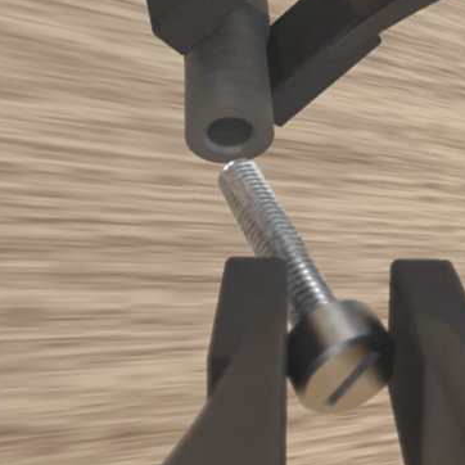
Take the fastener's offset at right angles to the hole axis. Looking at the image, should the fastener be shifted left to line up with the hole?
Yes

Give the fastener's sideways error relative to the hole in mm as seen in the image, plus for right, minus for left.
+1.1 mm

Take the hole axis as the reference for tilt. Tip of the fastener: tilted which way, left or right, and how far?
17° to the left

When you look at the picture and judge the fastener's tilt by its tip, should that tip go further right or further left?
The tip should go further right.

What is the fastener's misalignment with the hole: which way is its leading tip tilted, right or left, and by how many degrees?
Left, 17 degrees

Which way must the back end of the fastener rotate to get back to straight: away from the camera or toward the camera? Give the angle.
Away from the camera, 12°

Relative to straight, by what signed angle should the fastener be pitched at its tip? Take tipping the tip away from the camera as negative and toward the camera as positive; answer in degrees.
+12°

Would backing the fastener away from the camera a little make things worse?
No

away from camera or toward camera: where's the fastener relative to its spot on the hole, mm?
toward camera, 1.1 mm
